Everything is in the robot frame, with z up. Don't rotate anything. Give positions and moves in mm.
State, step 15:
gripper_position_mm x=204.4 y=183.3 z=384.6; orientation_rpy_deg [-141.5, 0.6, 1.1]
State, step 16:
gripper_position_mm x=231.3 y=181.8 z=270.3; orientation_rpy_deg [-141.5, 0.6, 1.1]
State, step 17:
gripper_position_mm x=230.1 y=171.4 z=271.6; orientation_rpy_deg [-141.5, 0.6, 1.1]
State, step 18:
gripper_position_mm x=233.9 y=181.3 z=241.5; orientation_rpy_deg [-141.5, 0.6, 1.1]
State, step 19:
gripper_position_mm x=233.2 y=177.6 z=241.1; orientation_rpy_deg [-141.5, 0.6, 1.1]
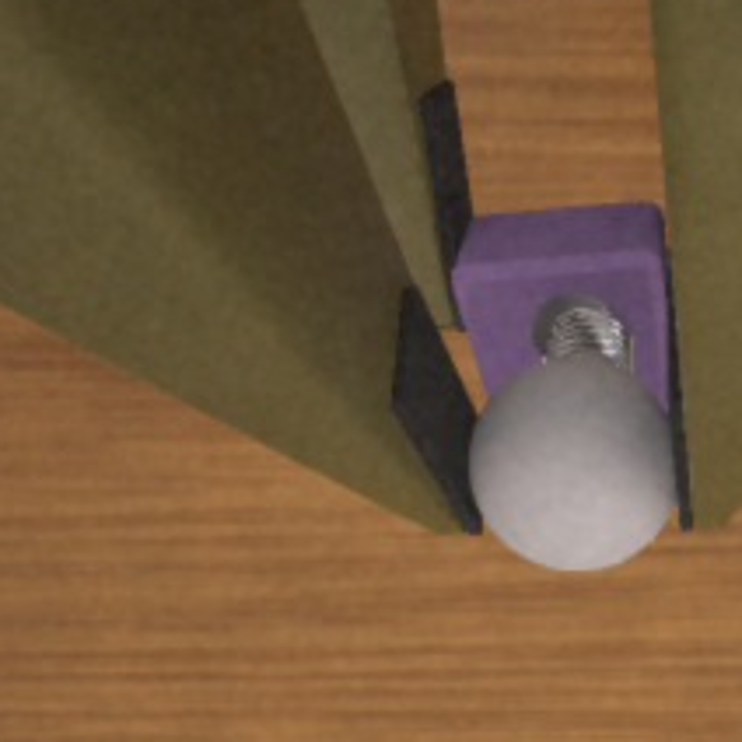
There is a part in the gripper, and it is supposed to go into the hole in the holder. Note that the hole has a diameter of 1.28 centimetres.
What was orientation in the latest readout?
[-141.5, 0.6, 1.1]
